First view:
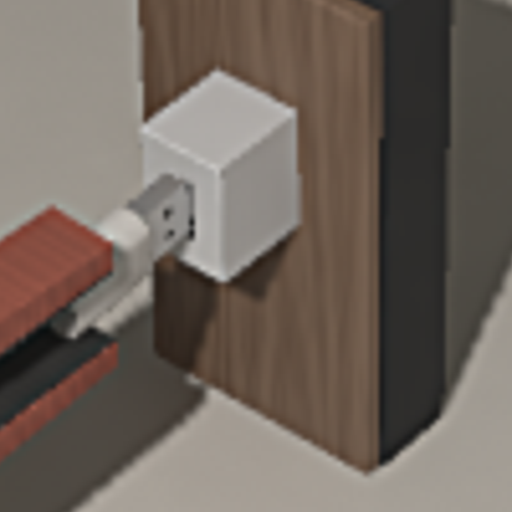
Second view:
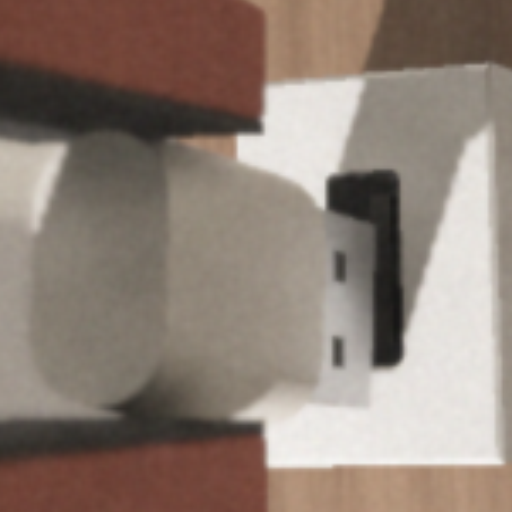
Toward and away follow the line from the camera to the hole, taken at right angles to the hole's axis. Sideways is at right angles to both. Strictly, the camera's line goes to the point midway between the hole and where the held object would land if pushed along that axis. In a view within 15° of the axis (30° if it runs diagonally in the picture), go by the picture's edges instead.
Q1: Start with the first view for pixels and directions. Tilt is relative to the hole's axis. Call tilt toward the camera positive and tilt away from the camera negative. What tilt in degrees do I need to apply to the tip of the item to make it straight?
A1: -3°

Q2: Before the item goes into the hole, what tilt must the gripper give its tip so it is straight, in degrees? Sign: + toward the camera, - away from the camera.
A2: -3°

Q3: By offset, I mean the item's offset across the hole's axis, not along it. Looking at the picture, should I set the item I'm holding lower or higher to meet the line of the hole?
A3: lower

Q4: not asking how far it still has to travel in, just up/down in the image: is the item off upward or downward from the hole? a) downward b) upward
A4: b

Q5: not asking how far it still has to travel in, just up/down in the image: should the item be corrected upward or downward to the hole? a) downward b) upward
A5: a

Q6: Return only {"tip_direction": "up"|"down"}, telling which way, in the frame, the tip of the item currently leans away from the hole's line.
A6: {"tip_direction": "up"}

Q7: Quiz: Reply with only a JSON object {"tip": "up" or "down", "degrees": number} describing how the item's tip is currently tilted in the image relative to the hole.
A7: {"tip": "up", "degrees": 3}

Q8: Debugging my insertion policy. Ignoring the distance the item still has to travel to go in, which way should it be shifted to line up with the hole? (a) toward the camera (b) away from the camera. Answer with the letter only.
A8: b

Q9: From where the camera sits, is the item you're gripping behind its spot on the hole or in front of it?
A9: In front
